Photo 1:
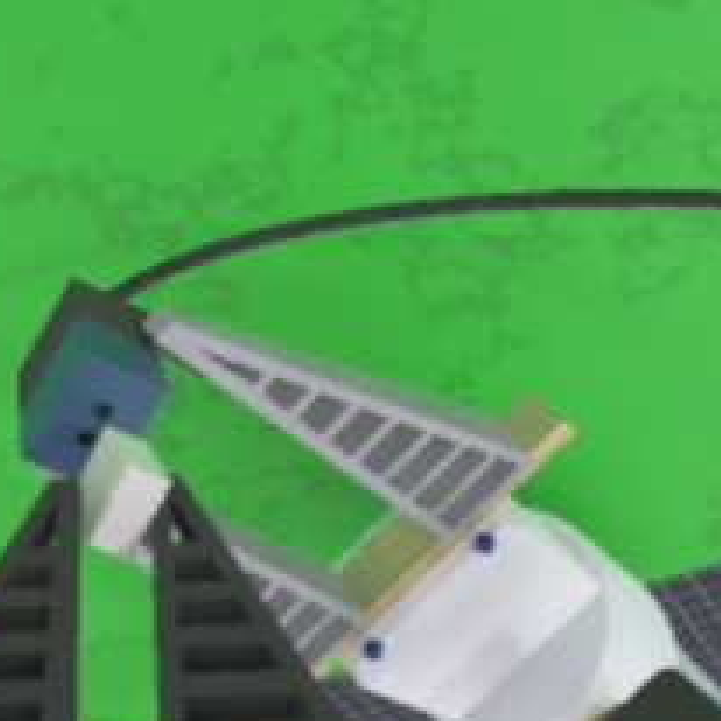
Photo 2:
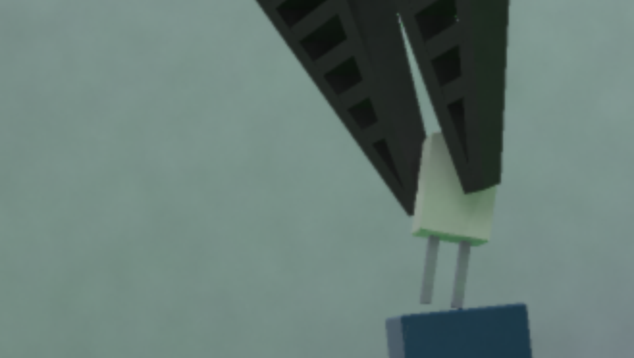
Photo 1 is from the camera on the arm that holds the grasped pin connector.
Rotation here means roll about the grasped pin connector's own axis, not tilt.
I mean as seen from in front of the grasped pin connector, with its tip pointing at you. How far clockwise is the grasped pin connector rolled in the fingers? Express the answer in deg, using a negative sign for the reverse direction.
-28

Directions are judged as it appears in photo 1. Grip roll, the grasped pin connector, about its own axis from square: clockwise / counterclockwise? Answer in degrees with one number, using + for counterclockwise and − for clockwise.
-28
